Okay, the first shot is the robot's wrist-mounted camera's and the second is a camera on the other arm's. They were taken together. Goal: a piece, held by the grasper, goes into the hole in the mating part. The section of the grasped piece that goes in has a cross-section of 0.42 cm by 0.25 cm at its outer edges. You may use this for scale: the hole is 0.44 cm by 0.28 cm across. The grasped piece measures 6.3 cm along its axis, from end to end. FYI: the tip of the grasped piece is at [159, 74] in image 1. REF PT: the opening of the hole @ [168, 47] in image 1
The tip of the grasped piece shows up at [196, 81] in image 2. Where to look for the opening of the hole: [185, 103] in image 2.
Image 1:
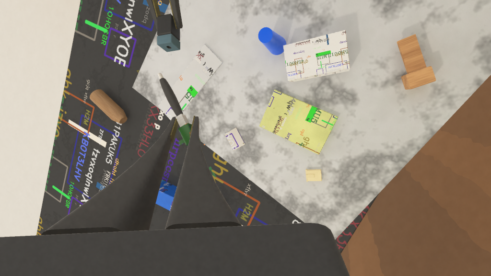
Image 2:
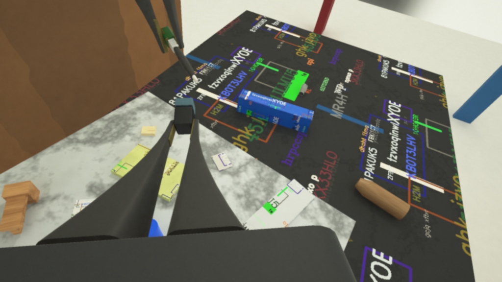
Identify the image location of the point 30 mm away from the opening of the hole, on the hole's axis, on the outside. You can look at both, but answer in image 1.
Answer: [169, 84]
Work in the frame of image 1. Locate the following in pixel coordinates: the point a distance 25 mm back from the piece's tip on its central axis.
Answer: [172, 100]
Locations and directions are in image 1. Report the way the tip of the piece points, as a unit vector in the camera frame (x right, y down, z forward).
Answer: [-0.47, -0.85, 0.23]
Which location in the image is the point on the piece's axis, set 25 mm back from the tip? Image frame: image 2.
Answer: [183, 60]
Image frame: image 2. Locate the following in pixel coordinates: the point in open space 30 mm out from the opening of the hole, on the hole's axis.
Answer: [187, 73]
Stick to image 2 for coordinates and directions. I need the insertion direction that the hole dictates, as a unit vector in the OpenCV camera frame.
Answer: [0.08, 0.88, -0.46]
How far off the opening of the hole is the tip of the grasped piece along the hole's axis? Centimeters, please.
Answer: 2.1 cm
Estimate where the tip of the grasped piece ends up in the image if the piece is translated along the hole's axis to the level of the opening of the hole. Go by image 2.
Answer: [196, 102]
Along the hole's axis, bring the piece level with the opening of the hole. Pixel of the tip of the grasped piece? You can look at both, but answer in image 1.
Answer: [159, 48]
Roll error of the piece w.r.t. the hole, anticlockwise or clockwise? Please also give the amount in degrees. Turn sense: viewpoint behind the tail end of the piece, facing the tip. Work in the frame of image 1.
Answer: Hard to tell from this view: probably between 23° clockwise and 28° anticlockwise. A closer look or another angle would help.
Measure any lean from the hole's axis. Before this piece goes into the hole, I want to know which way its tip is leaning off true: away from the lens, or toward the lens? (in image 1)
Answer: Away from the lens
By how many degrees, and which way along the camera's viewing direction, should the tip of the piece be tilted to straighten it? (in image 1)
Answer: 16° toward the camera
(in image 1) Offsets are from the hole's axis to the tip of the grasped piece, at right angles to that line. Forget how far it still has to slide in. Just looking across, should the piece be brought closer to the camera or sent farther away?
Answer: closer
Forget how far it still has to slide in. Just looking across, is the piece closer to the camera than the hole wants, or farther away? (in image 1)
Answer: farther away
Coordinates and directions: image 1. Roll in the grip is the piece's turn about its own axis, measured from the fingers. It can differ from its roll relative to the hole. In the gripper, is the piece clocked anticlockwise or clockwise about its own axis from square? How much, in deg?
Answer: Can't tell exactly from this view: somewhere between 12° clockwise and 39° anticlockwise. A closer look or another angle would help.
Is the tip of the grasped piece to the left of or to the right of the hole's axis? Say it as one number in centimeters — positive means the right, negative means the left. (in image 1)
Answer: -0.7
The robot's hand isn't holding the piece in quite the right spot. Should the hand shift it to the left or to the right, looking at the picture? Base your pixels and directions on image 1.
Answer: It should shift it to the right.
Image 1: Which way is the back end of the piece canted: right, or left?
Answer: It's canted right.
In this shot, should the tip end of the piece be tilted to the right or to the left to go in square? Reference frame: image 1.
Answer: It should be tilted to the right.
